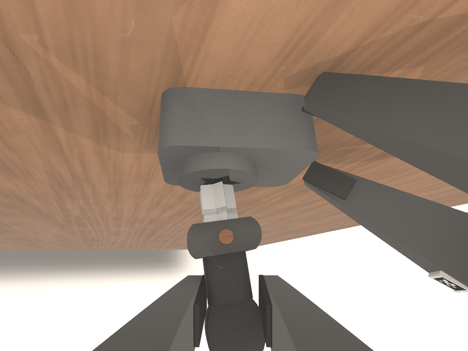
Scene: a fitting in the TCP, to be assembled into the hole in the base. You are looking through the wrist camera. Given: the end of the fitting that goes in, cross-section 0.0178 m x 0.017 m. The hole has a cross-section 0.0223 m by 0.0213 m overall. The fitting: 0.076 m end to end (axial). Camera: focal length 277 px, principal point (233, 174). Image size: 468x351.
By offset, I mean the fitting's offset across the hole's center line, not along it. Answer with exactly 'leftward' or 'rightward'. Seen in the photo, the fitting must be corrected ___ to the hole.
rightward

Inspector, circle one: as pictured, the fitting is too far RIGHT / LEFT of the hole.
Left

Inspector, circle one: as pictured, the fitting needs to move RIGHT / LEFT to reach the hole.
Right

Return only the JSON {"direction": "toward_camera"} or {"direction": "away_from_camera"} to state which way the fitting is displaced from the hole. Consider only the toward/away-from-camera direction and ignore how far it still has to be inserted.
{"direction": "away_from_camera"}

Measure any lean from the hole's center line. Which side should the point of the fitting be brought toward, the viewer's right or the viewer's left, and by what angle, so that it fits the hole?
The viewer's right, 7°

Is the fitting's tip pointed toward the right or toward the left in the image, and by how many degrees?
Toward the left, 7°

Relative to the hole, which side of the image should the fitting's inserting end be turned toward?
Right

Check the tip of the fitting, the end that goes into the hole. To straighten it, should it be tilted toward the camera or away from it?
Away from it

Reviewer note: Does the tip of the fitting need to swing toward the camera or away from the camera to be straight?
The tip needs to swing 2° away from the camera.
